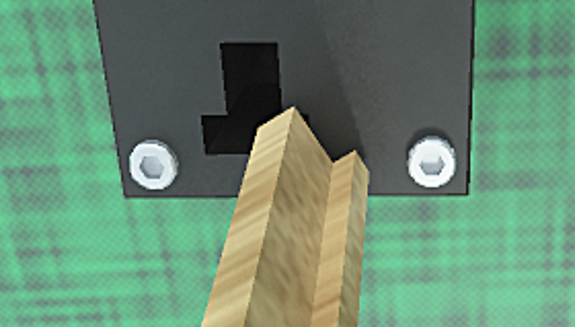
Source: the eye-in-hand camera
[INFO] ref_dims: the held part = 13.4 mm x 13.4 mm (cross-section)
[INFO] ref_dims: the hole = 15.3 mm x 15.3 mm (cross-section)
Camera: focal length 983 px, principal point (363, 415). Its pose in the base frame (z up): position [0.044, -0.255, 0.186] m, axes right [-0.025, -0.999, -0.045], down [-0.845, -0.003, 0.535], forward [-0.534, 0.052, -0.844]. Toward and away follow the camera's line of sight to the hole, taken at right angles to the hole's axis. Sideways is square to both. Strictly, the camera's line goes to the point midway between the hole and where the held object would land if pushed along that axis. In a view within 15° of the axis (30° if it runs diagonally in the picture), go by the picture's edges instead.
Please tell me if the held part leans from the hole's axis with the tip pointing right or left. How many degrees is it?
left, 3 degrees

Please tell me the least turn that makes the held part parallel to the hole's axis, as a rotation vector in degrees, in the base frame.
[0, 7, 0]

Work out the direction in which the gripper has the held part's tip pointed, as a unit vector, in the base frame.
[0.13, 0.00, -0.99]

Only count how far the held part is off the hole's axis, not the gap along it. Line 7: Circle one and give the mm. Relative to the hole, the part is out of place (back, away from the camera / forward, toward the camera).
Back, away from the camera, 3.7 mm

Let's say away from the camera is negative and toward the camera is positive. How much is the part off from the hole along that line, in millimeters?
-3.7 mm

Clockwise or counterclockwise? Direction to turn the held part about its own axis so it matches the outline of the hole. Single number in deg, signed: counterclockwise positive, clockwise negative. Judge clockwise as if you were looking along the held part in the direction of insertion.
-30

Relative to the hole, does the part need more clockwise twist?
Yes.

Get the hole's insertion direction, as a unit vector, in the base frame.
[0.00, 0.00, -1.00]

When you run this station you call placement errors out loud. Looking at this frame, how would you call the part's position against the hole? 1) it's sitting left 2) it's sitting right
2

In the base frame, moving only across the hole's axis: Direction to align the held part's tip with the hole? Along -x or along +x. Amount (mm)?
+x, 7.4 mm

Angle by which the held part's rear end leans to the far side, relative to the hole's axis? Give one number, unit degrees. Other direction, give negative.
6

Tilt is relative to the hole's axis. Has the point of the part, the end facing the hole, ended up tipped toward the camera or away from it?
Toward the camera

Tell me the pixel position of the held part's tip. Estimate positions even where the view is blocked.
(303, 156)

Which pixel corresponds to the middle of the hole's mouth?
(253, 99)

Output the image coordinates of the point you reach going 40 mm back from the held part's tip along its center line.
(272, 315)

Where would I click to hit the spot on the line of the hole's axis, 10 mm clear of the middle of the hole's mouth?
(242, 120)

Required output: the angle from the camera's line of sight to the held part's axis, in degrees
26 degrees

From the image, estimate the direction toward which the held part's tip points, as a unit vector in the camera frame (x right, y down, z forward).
[0.04, -0.64, 0.77]

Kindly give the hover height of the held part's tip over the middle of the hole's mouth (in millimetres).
2.1 mm

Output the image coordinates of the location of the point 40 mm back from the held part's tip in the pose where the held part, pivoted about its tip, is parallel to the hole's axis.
(267, 273)

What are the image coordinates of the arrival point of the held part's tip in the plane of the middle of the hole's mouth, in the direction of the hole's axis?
(304, 151)

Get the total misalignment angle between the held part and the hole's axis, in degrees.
7 degrees
